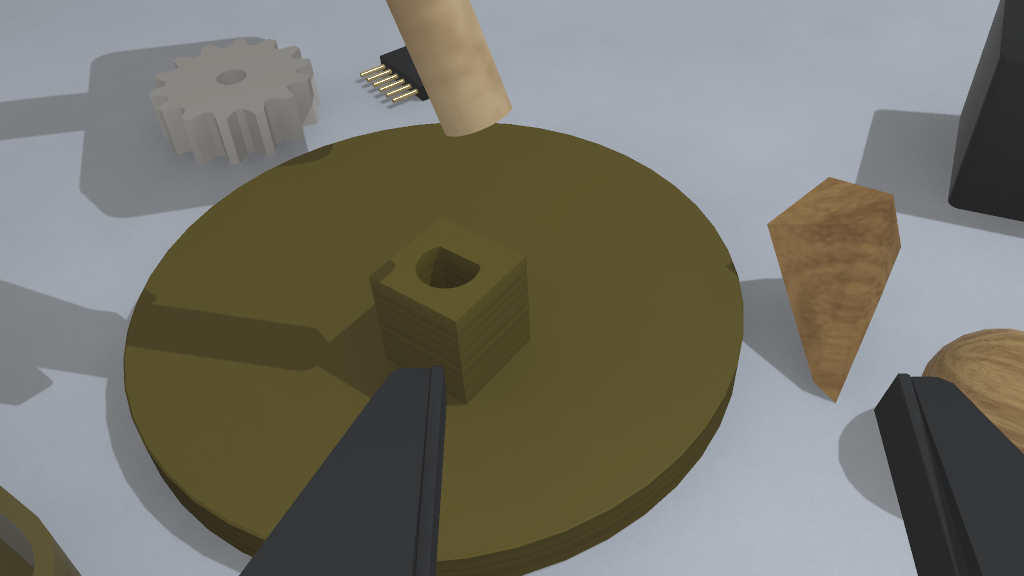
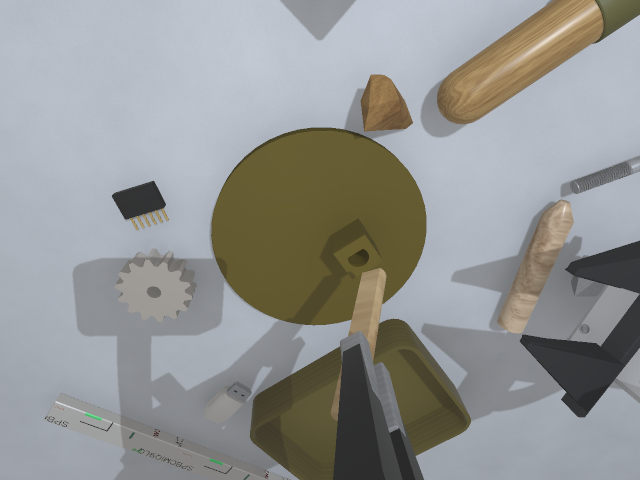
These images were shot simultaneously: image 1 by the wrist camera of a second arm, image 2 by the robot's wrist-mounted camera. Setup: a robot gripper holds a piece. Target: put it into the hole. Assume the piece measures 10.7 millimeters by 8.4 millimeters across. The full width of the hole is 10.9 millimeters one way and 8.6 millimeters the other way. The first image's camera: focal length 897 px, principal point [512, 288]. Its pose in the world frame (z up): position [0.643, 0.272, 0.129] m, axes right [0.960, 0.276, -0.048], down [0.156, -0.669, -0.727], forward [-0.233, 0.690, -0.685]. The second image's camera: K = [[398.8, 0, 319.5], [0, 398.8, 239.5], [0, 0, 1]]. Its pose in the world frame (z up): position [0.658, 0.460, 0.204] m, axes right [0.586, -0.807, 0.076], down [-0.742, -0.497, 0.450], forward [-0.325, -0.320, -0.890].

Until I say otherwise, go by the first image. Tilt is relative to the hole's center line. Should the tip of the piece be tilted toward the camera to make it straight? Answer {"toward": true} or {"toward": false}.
{"toward": false}
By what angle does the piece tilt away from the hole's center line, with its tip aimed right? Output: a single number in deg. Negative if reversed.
+17
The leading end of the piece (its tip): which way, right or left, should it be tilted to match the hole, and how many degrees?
Left, 17°
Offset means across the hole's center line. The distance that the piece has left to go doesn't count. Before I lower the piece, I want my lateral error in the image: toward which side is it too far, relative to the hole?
The right.
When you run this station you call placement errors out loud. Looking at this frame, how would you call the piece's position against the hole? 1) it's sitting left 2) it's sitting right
2
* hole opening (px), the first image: [448, 266]
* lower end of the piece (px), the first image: [478, 118]
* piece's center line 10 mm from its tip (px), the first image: [451, 54]
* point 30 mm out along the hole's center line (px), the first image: [427, 110]
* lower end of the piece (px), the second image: [374, 275]
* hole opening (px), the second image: [358, 257]
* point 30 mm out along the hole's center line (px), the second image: [369, 291]
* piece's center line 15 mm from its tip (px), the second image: [369, 300]
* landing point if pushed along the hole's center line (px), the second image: [363, 245]
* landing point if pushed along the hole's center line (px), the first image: [490, 263]
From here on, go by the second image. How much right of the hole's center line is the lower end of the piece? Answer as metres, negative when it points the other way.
+0.0042
